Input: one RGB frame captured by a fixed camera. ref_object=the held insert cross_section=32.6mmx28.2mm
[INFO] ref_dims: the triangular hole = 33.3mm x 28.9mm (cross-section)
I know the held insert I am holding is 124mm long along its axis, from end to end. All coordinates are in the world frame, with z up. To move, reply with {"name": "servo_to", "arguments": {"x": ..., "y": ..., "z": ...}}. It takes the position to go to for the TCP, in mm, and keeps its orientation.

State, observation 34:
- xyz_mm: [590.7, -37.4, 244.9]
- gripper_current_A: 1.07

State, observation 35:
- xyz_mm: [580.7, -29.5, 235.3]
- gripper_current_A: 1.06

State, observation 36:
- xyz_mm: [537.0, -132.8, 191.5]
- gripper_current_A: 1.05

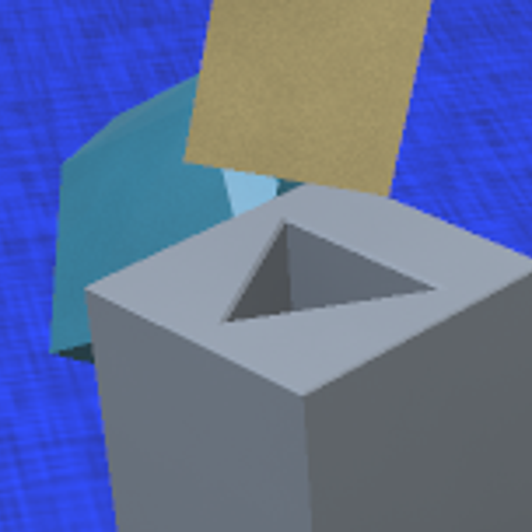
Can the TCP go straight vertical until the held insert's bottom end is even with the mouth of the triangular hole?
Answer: {"name": "servo_to", "arguments": {"x": 537.0, "y": -132.8, "z": 177.0}}

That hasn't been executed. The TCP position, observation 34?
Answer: [590.7, -37.4, 244.9]
